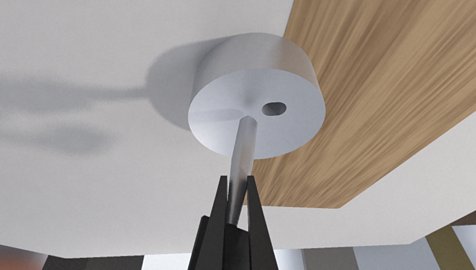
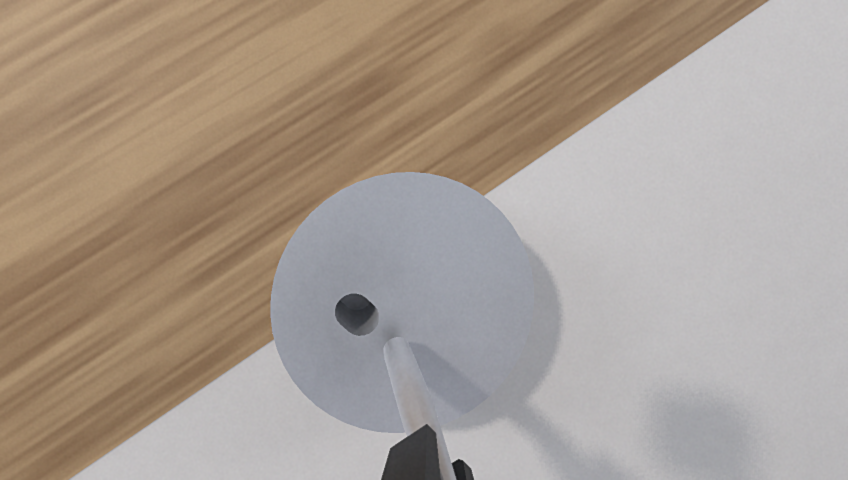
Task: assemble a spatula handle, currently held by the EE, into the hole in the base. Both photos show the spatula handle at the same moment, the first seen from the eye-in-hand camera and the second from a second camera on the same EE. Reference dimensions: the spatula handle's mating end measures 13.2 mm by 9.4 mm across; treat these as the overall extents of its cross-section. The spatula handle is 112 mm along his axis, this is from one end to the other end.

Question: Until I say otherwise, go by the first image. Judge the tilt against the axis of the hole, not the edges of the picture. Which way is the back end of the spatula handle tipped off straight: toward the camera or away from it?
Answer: The back end is tipped toward the camera.

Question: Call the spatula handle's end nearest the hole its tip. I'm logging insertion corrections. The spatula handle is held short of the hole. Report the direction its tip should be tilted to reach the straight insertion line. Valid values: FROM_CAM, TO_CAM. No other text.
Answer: TO_CAM

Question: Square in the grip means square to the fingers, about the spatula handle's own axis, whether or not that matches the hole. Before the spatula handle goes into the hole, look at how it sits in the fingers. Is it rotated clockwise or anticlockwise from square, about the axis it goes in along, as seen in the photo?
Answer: It's rotated clockwise from square.

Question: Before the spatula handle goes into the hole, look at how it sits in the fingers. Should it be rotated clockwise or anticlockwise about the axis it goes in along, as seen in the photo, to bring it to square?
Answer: It should be rotated anticlockwise.

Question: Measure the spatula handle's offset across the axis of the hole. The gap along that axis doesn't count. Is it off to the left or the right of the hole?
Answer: left

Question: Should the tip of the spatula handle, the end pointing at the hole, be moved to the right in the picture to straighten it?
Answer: No

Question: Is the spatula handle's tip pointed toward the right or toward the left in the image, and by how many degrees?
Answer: Toward the right, 8°

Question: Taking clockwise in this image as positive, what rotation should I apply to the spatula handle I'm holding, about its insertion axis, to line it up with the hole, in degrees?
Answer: -35°

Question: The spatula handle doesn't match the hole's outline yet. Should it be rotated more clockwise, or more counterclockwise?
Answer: It should be rotated more counterclockwise.
